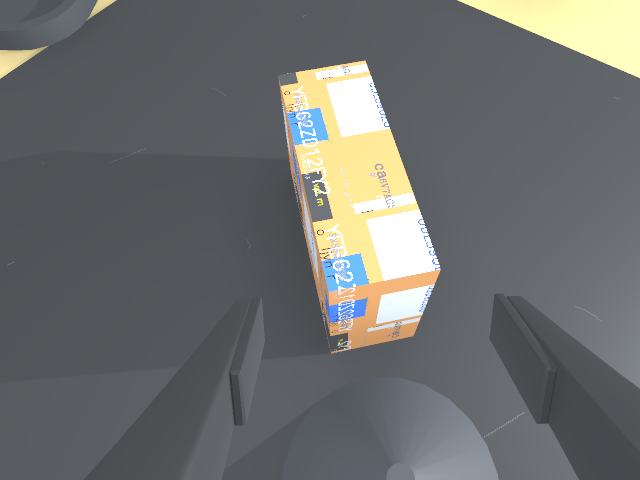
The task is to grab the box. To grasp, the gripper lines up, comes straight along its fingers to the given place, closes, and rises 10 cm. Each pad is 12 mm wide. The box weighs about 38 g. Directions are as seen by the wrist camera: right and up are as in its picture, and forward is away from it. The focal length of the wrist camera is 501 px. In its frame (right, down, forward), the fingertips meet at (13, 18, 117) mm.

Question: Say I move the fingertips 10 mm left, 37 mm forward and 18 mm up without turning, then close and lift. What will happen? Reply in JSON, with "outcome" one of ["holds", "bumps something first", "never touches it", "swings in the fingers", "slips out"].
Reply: {"outcome": "bumps something first"}
